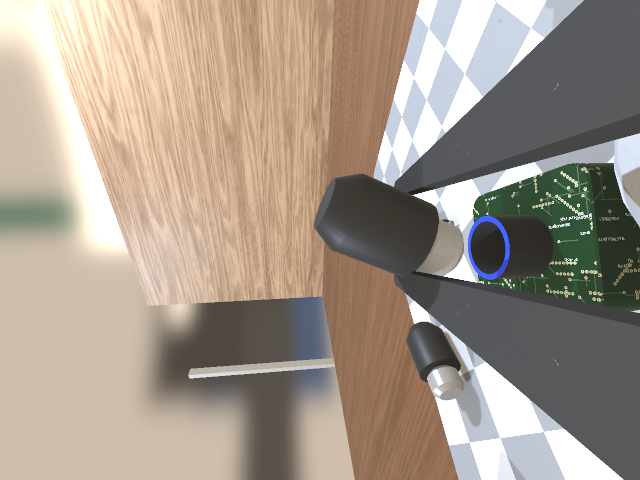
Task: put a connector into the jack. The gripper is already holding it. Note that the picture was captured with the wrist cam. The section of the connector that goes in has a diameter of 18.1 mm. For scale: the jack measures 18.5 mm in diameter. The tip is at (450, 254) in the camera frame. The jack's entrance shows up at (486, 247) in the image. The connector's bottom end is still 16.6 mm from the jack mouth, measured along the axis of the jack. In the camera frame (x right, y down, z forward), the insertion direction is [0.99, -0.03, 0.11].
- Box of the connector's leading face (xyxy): [437, 236, 464, 272]
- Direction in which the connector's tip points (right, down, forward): [0.92, 0.35, 0.18]
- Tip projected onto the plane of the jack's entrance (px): (497, 252)
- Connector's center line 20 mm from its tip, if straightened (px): (390, 257)
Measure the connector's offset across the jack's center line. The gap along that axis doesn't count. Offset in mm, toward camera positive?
5 mm
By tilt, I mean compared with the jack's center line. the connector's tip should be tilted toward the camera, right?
yes
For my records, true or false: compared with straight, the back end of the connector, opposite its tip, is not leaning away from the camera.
True
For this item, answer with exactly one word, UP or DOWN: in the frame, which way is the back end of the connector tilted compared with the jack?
UP
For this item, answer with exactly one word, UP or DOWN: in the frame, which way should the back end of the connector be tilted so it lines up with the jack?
DOWN
